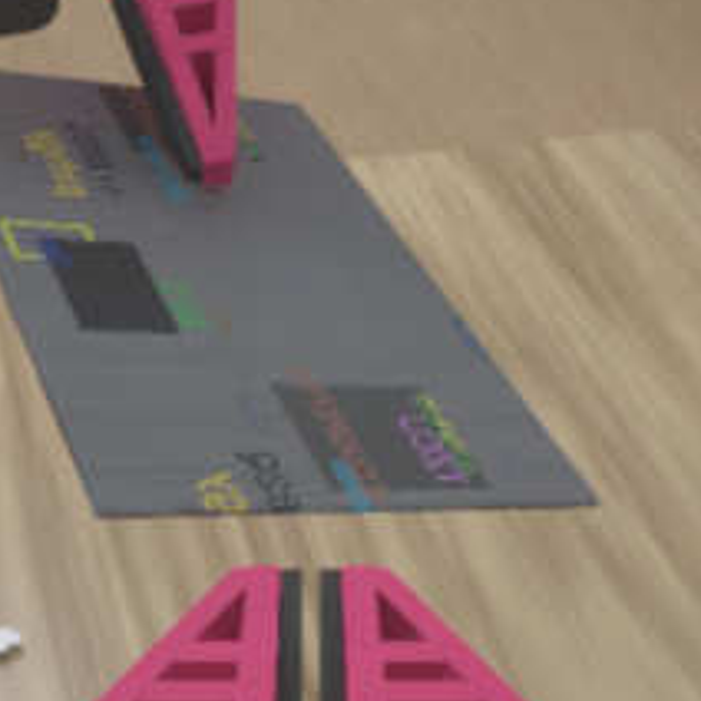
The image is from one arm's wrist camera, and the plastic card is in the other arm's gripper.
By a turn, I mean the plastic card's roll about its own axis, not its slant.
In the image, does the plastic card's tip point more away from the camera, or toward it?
toward

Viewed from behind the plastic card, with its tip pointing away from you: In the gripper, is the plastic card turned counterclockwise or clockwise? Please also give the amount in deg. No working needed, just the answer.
17° counterclockwise

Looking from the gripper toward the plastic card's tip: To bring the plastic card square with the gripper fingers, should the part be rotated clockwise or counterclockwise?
clockwise
